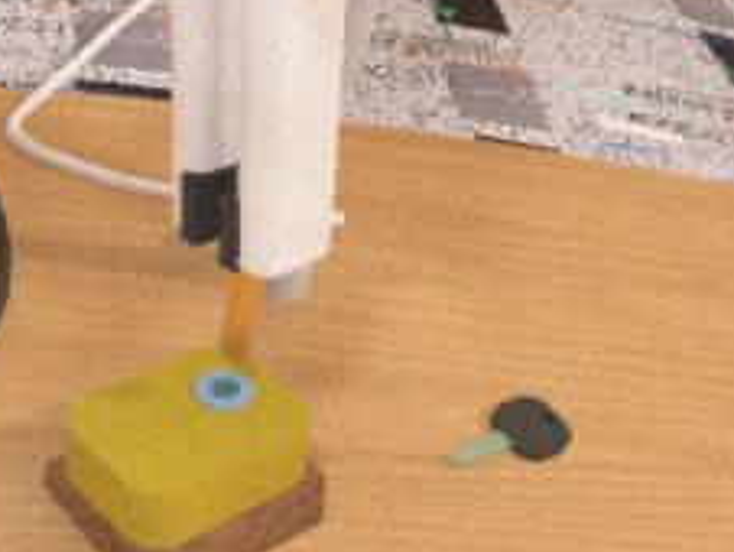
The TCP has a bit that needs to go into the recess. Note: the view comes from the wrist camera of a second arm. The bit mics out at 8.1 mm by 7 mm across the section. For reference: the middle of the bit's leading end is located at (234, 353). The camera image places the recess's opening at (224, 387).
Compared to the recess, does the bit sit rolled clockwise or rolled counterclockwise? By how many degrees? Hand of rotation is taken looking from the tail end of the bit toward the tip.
Hard to tell from this view: probably between 29 deg clockwise and 10 deg counterclockwise. I'd look again from closer, or from another side.
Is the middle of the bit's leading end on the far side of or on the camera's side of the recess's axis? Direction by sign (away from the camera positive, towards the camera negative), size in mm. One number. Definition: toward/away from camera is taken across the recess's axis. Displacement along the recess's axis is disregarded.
-1.6
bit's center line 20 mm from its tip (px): (246, 286)
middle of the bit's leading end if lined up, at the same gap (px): (228, 349)
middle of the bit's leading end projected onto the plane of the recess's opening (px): (230, 392)
